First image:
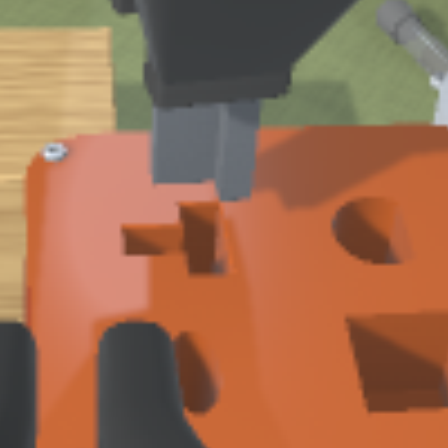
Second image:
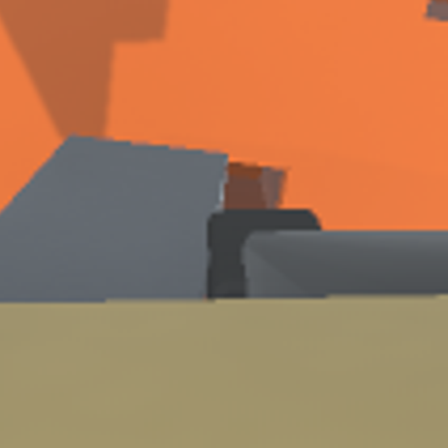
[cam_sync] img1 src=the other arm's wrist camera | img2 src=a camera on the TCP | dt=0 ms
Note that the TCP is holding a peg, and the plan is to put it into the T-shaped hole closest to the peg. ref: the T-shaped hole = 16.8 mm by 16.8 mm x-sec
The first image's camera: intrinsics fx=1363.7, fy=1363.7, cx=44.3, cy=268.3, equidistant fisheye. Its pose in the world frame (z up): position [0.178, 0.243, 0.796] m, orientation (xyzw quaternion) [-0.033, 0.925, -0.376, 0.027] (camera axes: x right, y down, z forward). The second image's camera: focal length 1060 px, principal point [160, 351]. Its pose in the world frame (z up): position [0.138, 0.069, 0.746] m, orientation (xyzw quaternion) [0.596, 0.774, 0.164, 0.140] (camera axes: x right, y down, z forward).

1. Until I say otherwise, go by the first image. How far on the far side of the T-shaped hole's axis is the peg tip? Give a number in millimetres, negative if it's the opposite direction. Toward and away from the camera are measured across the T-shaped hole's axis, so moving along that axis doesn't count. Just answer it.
6.1

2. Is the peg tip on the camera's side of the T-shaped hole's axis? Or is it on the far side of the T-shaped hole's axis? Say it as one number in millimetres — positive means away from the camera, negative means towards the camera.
6.1

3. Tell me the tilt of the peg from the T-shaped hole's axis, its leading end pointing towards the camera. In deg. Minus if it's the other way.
5
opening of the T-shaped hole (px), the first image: [175, 238]
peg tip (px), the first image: [196, 175]
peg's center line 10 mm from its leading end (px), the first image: [200, 126]
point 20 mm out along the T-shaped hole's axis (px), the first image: [180, 147]
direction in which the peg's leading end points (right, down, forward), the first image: [0.00, 0.76, 0.65]
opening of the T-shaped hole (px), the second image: [192, 235]
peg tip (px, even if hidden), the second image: [142, 220]
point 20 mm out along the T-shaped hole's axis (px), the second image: [193, 307]
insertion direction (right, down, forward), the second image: [0.02, -0.42, 0.91]
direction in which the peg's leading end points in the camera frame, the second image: [0.10, -0.38, 0.92]
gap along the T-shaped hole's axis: 8.8 mm
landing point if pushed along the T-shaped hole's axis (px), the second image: [145, 194]
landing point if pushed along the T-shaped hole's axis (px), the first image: [193, 214]

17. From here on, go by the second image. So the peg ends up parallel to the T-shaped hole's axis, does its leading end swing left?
yes

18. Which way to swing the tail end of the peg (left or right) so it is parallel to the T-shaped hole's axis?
right
